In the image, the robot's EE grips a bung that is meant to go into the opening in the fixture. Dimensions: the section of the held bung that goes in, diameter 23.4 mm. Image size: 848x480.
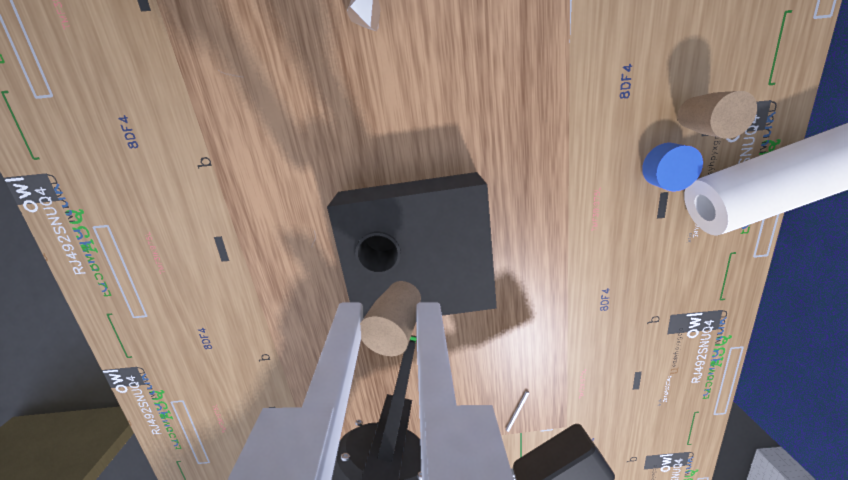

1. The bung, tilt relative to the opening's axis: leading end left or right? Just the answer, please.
right
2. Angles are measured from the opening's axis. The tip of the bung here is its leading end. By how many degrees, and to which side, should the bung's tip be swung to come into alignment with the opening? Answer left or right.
17 degrees, left
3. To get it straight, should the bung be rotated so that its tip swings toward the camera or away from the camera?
Away from the camera
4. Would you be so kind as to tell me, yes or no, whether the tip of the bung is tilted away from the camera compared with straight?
No
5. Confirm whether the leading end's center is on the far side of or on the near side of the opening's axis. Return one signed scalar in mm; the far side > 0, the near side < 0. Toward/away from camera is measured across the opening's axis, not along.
11
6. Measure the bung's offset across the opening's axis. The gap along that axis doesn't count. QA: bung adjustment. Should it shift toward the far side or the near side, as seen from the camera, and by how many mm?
Near side, 11 mm
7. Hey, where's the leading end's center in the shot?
(404, 294)
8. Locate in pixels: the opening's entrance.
(377, 254)
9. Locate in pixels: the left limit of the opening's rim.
(357, 252)
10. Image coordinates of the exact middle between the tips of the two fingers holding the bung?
(389, 315)
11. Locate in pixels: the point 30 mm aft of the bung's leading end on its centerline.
(384, 333)
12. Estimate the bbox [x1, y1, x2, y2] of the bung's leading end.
[389, 281, 420, 307]
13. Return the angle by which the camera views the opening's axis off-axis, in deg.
24 degrees
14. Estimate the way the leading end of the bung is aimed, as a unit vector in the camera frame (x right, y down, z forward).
[0.29, -0.49, 0.82]
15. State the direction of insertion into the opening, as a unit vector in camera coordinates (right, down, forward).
[-0.03, -0.36, 0.93]
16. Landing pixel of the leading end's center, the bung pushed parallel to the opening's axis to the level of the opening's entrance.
(405, 273)
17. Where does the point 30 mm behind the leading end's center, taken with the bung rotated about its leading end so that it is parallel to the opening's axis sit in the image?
(403, 327)
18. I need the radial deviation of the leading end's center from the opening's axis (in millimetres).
21 mm
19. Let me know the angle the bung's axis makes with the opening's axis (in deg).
21 degrees
